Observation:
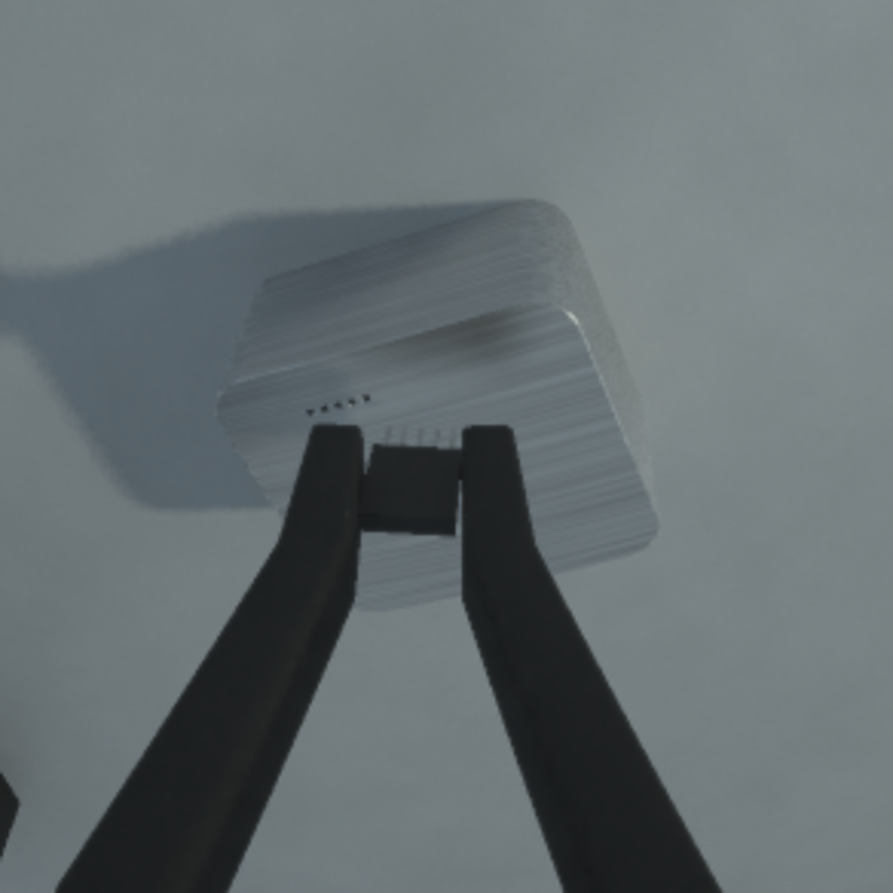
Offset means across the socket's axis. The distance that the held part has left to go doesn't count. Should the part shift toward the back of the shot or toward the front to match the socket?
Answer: Toward the back
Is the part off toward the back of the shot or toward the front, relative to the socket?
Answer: Toward the front
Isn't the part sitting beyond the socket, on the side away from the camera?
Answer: No
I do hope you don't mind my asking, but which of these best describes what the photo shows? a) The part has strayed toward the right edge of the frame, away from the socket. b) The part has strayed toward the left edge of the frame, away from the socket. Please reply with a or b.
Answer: a
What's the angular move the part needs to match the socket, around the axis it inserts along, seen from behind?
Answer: 21 degrees counterclockwise
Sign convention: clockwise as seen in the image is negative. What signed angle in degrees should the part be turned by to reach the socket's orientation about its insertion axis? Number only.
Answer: 21
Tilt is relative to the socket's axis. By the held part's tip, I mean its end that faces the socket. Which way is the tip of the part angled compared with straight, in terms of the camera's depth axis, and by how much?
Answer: Away from the camera, 3°
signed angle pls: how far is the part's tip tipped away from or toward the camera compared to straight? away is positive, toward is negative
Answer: +3°
